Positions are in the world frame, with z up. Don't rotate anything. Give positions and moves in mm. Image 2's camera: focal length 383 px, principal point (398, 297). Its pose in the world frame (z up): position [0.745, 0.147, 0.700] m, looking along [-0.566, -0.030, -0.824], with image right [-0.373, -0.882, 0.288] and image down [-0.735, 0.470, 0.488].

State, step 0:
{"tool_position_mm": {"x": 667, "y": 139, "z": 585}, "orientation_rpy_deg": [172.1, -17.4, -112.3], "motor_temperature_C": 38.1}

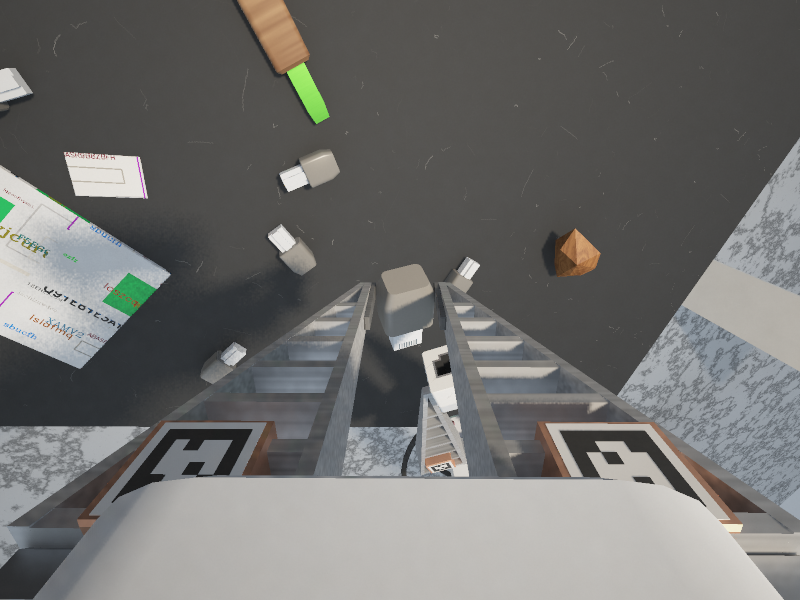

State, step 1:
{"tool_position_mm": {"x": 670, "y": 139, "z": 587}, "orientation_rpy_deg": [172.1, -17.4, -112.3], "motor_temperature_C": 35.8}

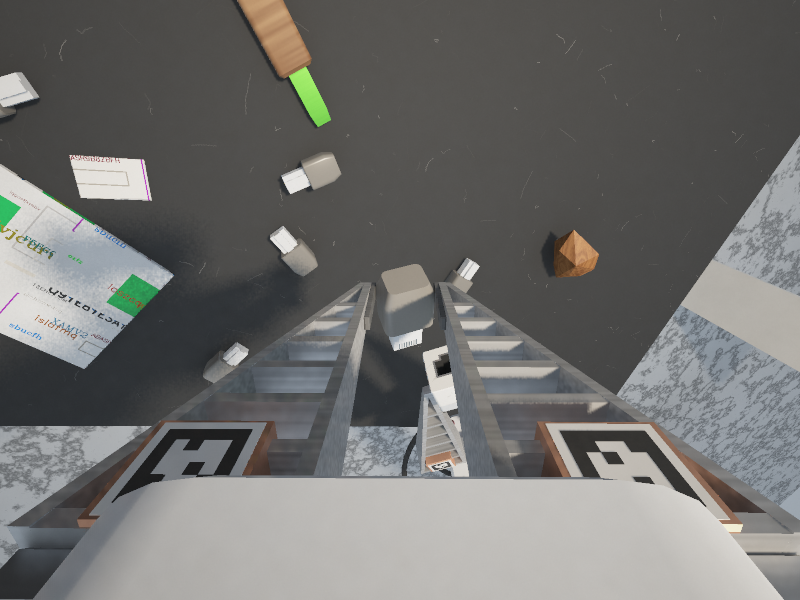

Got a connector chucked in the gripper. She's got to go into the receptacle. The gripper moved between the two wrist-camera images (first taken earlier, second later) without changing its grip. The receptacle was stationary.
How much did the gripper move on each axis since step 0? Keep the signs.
{"x": 3, "y": 0, "z": 2}
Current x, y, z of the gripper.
{"x": 670, "y": 139, "z": 587}
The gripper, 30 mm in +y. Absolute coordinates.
{"x": 670, "y": 169, "z": 587}
